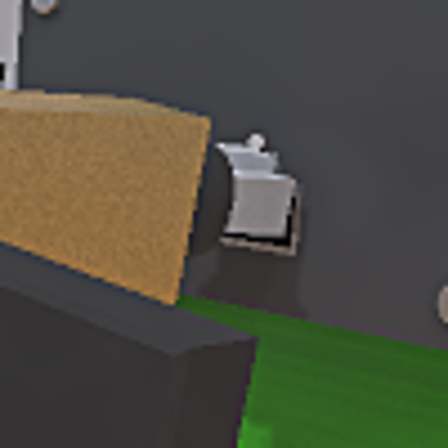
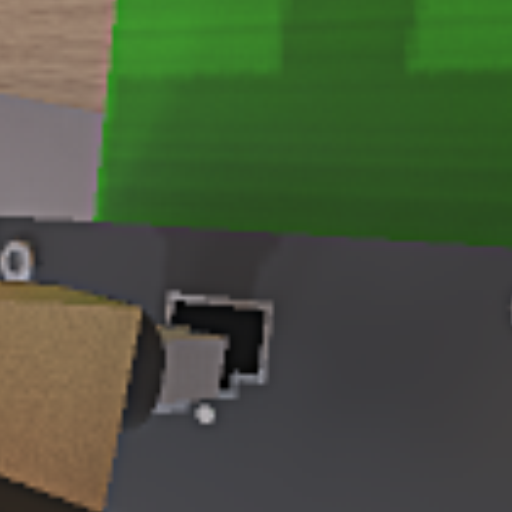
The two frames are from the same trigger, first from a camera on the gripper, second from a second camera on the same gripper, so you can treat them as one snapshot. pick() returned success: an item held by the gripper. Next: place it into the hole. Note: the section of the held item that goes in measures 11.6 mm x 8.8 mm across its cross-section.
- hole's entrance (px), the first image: (251, 212)
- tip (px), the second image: (179, 355)
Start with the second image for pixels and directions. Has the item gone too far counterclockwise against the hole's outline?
No
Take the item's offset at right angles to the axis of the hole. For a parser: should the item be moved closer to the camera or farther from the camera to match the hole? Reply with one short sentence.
It should be moved closer to the camera.
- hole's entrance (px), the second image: (215, 337)
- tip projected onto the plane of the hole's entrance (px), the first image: (267, 195)
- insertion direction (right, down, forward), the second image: [0.69, 0.01, 0.72]
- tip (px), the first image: (250, 195)
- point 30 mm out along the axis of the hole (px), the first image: (93, 221)
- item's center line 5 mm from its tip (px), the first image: (226, 194)
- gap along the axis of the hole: 3.6 mm
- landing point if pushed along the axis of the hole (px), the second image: (197, 356)
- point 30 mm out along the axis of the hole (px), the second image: (45, 327)
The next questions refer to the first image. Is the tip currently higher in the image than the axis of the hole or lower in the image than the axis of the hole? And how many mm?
higher, 2.0 mm
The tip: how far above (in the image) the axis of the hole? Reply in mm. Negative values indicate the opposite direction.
2.0
